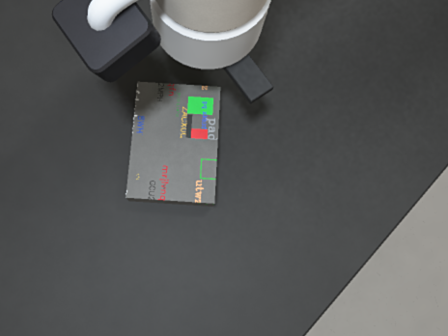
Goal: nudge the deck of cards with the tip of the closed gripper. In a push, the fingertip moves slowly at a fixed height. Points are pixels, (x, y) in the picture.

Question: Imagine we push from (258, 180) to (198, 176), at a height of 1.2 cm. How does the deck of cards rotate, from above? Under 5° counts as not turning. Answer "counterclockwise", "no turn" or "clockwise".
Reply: clockwise

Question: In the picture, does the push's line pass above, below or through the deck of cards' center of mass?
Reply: Below it

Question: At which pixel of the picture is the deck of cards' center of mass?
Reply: (175, 143)

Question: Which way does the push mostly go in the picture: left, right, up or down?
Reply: left
